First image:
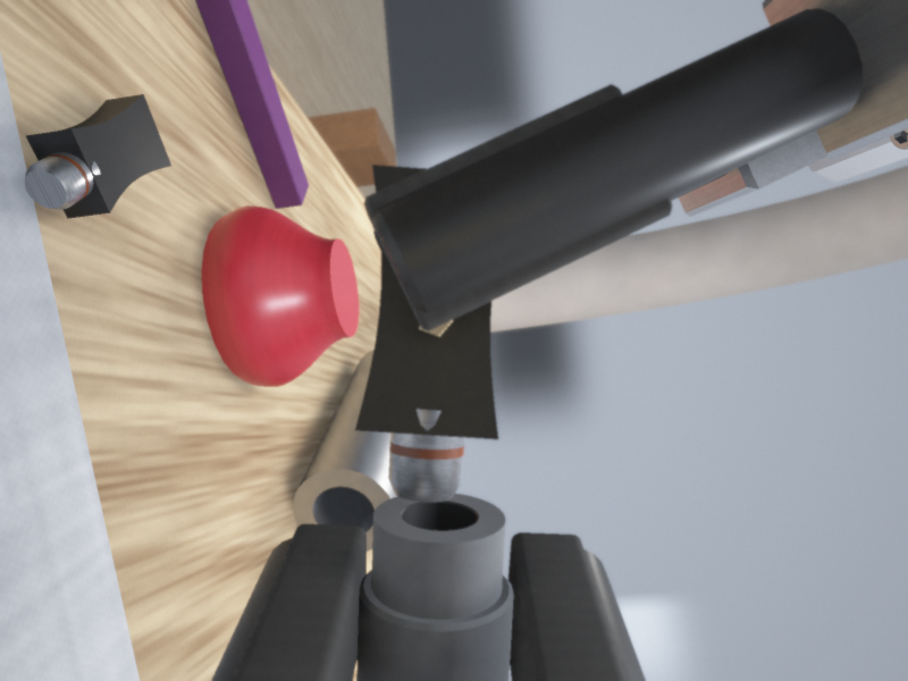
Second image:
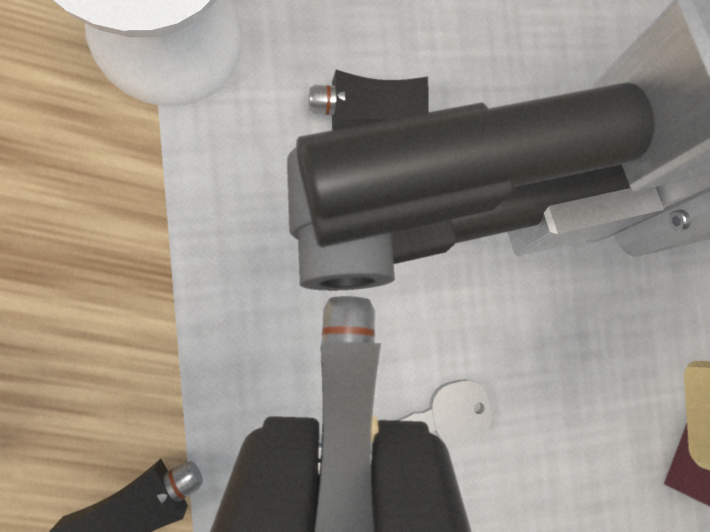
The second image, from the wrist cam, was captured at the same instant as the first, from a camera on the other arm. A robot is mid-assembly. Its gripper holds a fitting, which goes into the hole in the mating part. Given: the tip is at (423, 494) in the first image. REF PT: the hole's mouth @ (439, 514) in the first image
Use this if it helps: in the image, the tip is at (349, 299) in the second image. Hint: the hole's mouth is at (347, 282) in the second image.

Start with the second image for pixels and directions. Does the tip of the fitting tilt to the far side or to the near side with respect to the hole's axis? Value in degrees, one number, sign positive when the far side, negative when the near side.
2
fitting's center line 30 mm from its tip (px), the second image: (343, 477)
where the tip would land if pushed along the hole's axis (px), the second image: (348, 284)
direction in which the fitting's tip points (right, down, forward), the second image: [0.03, -0.97, 0.24]
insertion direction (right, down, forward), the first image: [-0.04, 0.99, 0.10]
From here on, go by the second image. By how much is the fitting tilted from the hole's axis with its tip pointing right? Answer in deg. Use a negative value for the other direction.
5
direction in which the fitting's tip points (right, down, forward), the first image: [-0.07, 1.00, 0.01]
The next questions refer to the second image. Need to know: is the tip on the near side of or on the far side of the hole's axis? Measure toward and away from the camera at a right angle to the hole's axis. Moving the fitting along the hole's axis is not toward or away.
far side
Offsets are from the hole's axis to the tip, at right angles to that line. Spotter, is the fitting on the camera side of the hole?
No
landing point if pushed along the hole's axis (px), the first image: (423, 515)
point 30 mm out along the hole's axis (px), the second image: (357, 460)
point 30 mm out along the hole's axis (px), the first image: (449, 279)
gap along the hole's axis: 2.8 mm
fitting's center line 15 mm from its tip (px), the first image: (431, 376)
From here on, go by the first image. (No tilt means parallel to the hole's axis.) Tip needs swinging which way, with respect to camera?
Away from the camera.
